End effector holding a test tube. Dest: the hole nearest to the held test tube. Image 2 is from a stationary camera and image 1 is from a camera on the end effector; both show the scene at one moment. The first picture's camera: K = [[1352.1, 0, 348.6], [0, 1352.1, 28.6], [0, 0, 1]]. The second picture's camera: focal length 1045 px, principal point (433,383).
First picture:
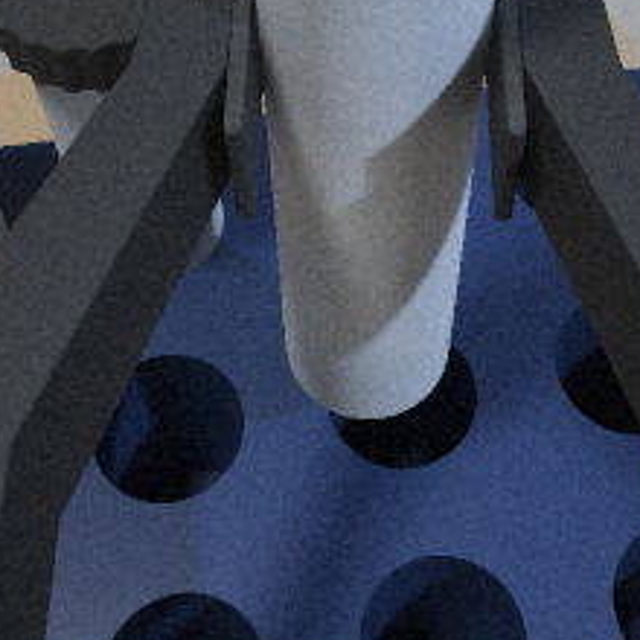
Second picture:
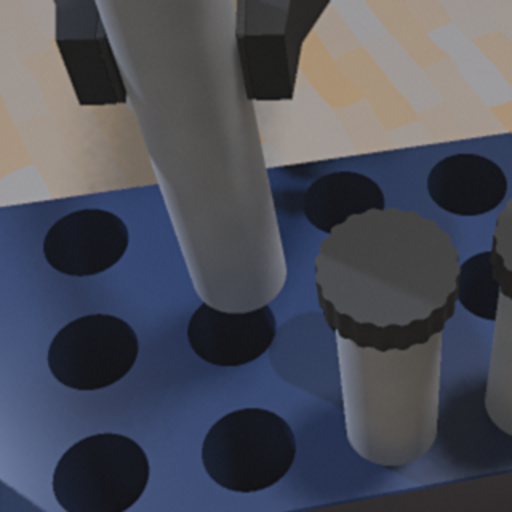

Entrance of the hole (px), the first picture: (401,394)
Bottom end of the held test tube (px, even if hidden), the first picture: (367,343)
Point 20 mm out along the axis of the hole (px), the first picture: (403,344)
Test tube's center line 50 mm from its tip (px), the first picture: (371,167)
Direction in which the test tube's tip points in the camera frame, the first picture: [0.00, 0.62, 0.79]
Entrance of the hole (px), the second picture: (231,328)
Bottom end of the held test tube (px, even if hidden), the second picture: (240,275)
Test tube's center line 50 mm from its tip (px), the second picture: (206,151)
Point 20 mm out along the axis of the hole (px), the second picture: (221,288)
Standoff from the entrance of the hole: 23.7 mm
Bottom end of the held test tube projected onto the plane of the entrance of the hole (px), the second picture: (251,323)
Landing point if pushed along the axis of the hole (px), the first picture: (367,402)
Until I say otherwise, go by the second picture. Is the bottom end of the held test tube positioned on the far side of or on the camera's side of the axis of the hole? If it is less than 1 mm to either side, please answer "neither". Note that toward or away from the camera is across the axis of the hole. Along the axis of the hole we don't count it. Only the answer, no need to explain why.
neither
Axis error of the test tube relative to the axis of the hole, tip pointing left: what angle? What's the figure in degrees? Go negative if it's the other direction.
-1
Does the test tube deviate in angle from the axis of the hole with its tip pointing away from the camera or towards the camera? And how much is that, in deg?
Away, 1°
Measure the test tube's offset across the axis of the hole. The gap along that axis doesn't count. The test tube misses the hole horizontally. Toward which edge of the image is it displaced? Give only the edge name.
right
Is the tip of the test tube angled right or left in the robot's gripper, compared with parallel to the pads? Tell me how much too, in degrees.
Right, 1°
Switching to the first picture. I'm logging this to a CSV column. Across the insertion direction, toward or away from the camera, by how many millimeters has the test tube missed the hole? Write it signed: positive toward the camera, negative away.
1.6
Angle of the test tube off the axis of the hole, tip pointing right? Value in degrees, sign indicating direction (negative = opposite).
-1
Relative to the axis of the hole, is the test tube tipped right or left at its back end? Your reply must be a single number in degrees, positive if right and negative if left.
1
